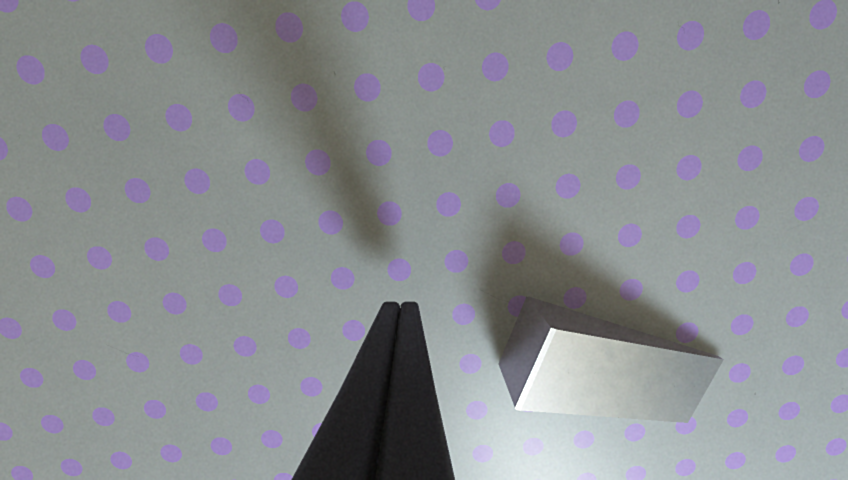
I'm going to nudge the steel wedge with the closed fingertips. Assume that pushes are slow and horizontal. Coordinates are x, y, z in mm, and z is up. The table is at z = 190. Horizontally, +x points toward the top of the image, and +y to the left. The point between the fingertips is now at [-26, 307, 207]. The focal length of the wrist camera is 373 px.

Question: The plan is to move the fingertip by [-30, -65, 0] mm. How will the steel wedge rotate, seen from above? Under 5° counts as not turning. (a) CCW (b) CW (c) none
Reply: a
